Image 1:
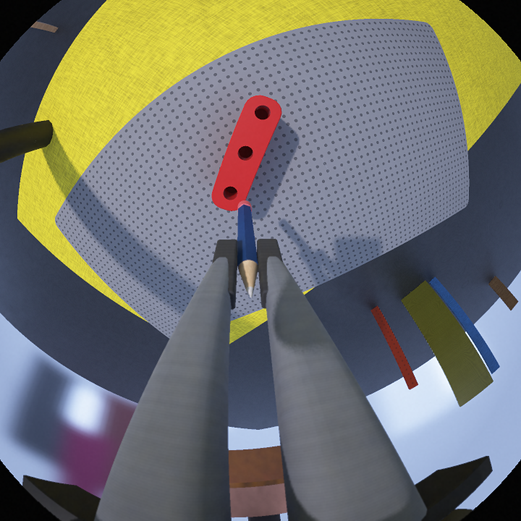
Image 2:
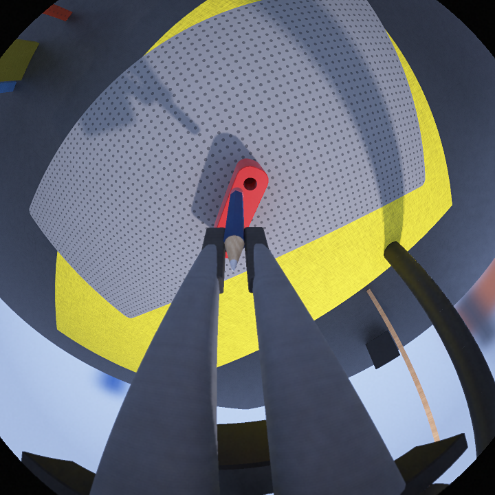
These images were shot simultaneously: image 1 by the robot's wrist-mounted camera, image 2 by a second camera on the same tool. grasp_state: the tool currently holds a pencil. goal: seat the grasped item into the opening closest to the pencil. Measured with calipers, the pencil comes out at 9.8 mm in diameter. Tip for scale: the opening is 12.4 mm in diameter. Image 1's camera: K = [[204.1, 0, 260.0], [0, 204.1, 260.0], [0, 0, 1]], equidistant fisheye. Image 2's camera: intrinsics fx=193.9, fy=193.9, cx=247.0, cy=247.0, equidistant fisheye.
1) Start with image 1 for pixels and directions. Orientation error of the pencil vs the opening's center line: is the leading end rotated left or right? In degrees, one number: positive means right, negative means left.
-2
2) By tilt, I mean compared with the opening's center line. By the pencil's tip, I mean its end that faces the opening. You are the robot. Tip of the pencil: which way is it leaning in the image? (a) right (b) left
b
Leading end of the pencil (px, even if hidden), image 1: (244, 206)
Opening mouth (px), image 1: (230, 193)
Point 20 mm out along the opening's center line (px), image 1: (228, 200)
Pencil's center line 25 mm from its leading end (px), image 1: (245, 220)
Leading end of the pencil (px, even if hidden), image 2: (236, 193)
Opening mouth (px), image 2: (250, 184)
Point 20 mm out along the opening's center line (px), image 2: (252, 190)
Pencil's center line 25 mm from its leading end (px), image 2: (236, 204)
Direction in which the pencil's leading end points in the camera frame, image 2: [-0.03, -0.55, 0.84]
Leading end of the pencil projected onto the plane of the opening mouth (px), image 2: (236, 182)
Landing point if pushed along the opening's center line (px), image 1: (244, 194)
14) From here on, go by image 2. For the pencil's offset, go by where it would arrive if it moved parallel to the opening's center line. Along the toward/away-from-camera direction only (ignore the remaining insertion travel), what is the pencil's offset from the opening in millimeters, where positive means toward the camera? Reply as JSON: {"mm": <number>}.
{"mm": 3}
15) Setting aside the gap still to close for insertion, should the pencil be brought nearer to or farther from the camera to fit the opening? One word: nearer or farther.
farther
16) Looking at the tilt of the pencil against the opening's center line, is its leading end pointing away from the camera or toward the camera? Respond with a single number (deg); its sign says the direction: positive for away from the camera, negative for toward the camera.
+1
